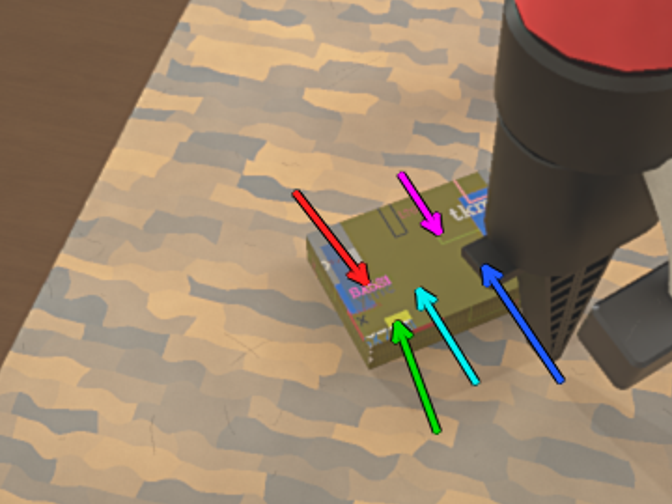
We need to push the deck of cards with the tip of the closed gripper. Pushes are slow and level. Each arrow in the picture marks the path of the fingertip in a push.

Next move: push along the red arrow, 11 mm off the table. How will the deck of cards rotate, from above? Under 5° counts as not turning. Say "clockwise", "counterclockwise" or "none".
counterclockwise
